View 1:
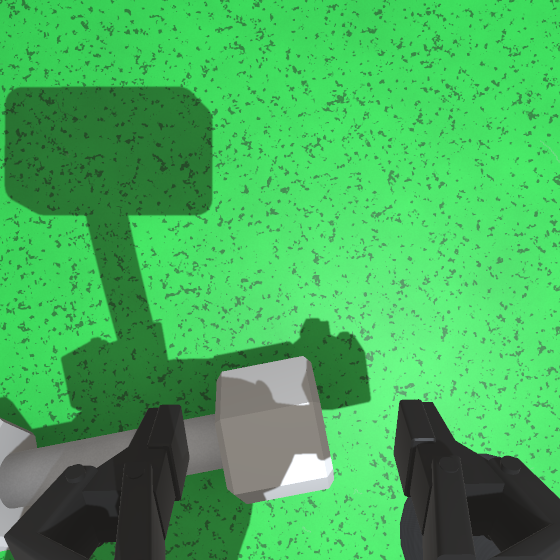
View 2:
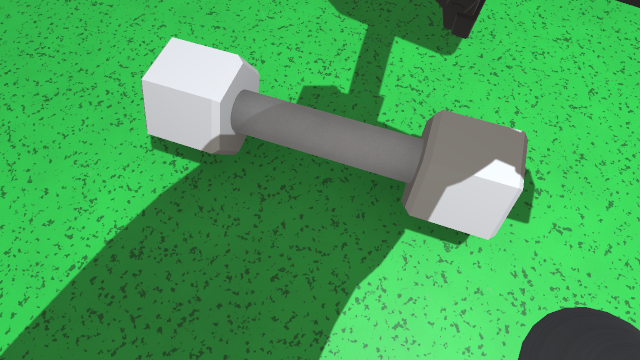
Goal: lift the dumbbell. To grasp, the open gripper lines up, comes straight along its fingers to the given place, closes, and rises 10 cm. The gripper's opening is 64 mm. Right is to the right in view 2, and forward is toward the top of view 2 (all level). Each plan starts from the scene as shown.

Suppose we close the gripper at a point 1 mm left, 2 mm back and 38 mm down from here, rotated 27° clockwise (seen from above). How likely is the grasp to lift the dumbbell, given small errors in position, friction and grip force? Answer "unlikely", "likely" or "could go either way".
unlikely

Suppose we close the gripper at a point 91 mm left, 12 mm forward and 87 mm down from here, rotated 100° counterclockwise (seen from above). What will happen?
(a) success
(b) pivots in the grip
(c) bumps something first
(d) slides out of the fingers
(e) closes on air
a
